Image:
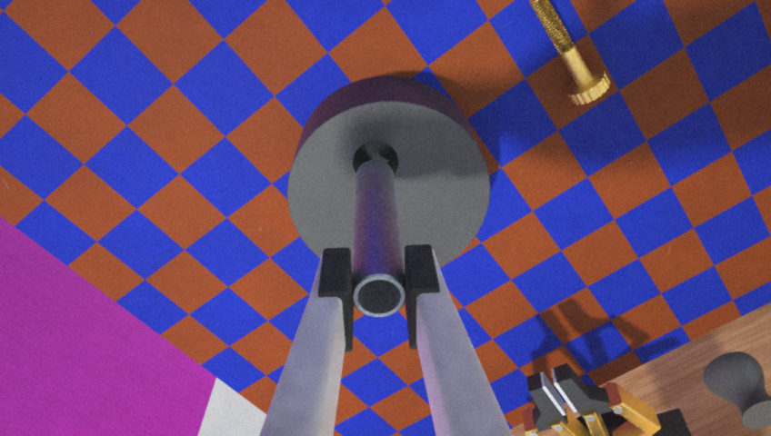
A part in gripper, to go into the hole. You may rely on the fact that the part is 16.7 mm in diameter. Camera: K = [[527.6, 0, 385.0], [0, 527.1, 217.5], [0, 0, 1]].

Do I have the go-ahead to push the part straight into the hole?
Yes. It's lined up and straight, so slide it straight in.
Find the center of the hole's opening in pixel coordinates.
(375, 162)
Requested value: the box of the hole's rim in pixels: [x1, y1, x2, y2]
[352, 141, 398, 183]
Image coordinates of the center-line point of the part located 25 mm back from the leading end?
(375, 204)
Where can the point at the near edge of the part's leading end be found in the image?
(374, 159)
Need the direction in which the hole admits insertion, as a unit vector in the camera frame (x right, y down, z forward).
[-0.03, -0.50, 0.86]
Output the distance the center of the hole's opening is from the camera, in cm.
24.4 cm
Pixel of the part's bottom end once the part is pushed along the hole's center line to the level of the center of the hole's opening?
(374, 164)
